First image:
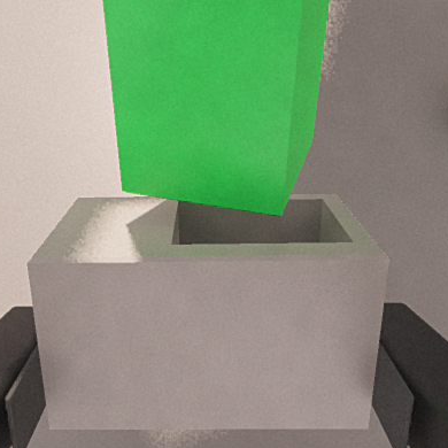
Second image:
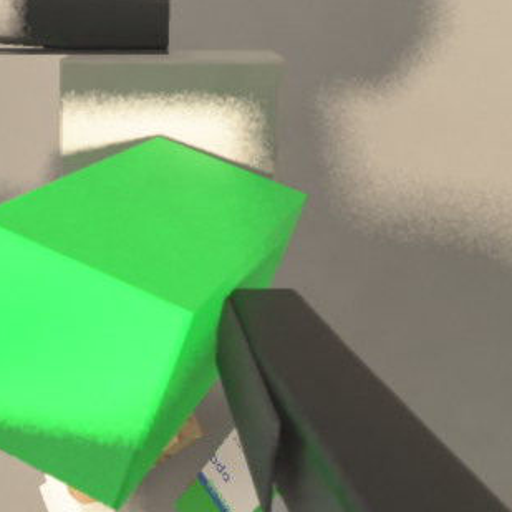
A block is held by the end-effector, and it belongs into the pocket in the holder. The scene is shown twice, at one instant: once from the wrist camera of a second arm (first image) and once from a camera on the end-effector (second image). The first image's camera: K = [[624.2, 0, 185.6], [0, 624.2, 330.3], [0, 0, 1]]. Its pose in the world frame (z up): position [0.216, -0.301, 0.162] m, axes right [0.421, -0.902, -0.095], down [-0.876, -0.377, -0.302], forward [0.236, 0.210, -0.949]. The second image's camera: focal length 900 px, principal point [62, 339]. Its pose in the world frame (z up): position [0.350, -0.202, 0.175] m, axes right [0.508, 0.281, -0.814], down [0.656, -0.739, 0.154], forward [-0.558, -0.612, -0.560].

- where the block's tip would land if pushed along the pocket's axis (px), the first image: [222, 210]
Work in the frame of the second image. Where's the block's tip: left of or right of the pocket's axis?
right
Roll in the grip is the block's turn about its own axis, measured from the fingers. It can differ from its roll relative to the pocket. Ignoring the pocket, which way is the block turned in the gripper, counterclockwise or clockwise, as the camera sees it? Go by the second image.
It's turned clockwise in the gripper.
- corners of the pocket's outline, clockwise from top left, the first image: [178, 200], [322, 198], [353, 242], [171, 244]
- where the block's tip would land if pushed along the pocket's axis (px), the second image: [204, 226]
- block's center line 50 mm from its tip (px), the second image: [84, 336]
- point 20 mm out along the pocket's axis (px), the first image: [258, 88]
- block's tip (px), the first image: [222, 167]
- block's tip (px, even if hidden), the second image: [205, 237]
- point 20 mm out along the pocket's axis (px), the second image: [165, 289]
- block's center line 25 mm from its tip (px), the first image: [225, 5]
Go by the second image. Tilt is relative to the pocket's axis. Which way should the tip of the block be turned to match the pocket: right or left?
Left
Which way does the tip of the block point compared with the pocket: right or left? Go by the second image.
Right
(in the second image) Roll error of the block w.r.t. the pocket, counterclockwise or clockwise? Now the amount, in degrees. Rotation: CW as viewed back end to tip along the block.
clockwise, 17°
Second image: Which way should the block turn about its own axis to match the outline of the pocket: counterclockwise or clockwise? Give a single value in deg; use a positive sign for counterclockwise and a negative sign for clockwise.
17
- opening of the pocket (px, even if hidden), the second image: [168, 255]
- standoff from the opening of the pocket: 7.2 mm
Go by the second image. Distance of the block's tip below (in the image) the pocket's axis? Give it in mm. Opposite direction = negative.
-5.3
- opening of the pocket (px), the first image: [255, 219]
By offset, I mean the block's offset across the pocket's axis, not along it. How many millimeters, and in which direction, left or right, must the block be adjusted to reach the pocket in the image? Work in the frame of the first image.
5.6 mm, right
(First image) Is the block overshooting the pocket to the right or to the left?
left
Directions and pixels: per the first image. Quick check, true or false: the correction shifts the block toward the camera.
True
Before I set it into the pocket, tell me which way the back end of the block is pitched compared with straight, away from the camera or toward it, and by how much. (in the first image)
Toward the camera by 17°
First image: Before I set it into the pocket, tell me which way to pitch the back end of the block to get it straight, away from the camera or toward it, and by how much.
Away from the camera by 17°
